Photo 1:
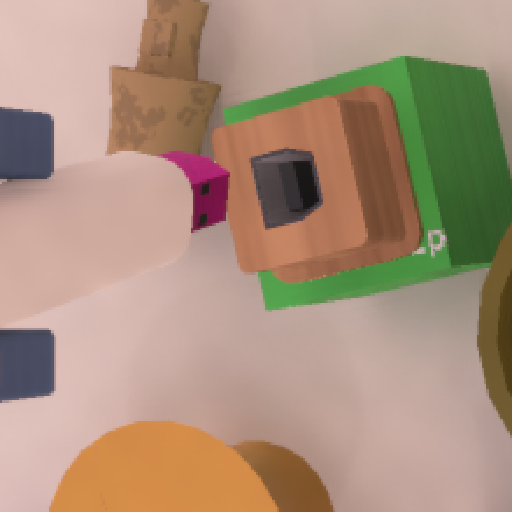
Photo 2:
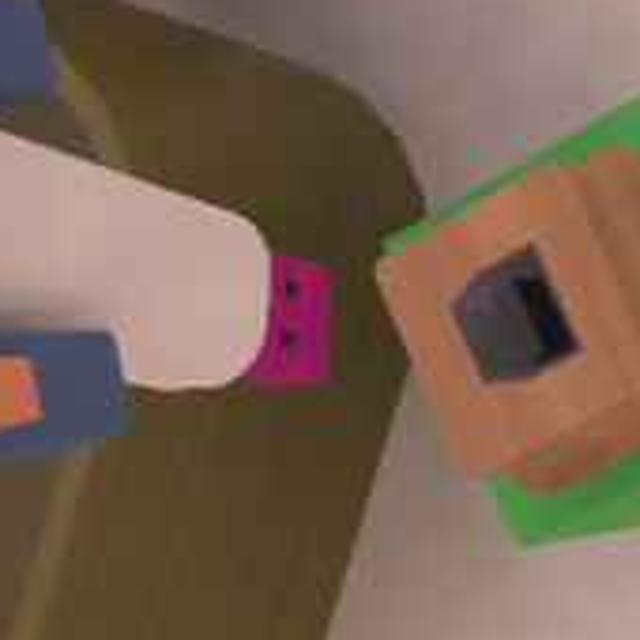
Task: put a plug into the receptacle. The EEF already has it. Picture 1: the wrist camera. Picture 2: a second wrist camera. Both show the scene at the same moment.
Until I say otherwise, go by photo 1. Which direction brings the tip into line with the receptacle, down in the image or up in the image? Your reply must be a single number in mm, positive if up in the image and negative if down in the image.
0.5
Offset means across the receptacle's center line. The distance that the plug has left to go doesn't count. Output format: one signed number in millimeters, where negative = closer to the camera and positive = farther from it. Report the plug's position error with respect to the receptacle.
-3.7
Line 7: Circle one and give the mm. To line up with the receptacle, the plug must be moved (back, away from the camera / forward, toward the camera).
Back, away from the camera, 3.7 mm
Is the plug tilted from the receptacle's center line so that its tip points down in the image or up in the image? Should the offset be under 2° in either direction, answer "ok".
Up
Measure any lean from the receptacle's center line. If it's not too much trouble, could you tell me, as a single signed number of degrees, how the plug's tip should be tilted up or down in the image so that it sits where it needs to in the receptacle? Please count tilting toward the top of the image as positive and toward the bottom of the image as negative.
-9°
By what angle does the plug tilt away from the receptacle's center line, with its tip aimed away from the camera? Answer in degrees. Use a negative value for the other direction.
-1
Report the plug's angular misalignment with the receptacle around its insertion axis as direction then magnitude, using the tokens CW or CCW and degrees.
CW 25
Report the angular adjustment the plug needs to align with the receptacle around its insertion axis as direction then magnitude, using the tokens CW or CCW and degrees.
CCW 25
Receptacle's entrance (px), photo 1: (287, 185)
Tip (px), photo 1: (201, 190)
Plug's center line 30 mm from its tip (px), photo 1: (51, 237)
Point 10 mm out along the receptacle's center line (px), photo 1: (252, 186)
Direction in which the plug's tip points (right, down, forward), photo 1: [0.44, -0.18, 0.88]
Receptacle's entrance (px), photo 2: (512, 320)
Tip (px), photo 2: (285, 327)
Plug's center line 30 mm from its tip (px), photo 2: (39, 256)
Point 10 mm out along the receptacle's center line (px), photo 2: (457, 321)
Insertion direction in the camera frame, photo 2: [0.43, 0.04, 0.90]
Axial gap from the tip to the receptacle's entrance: 30.1 mm
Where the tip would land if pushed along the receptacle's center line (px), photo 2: (470, 325)
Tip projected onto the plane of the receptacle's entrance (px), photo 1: (313, 189)
